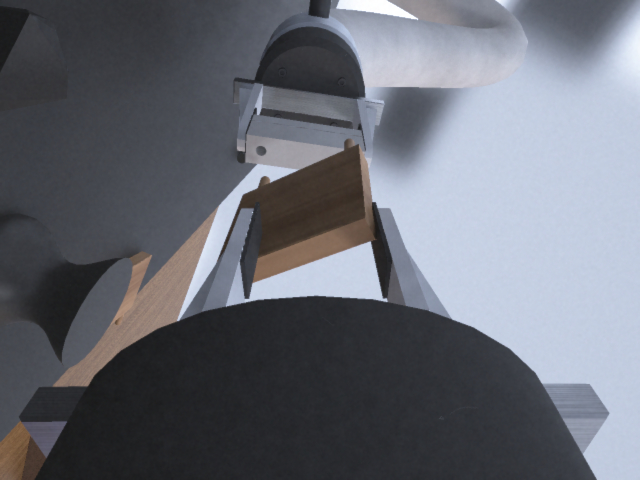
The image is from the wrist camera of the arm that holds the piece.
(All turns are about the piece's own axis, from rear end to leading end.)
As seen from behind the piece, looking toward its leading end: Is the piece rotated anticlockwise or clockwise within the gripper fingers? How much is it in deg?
Anticlockwise, 27°
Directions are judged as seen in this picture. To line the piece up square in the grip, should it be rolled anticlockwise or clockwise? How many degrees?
Clockwise, 27°
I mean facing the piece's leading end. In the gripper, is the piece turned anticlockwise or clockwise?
Clockwise
